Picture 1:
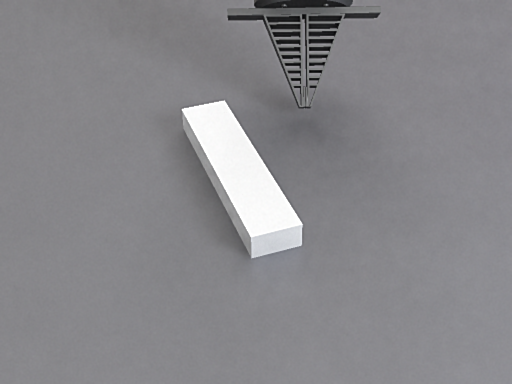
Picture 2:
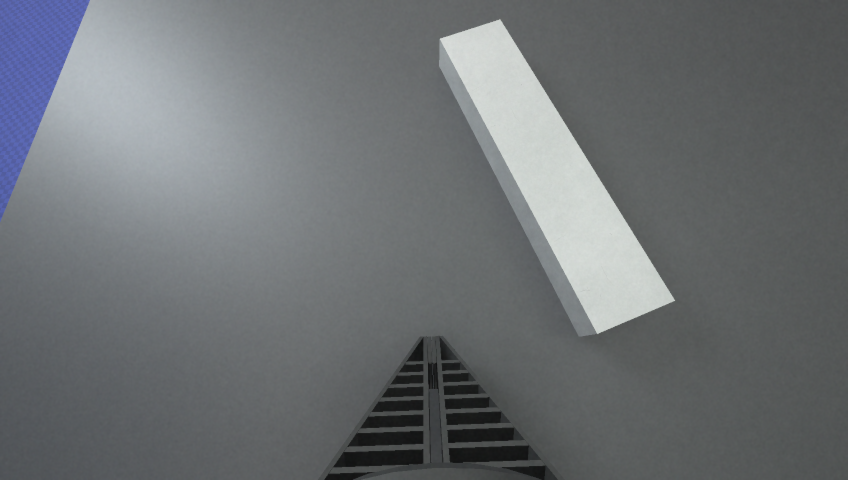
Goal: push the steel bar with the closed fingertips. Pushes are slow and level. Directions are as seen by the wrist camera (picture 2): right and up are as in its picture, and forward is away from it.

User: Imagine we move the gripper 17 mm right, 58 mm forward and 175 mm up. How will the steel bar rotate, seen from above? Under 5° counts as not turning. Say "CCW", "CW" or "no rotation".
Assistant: CW
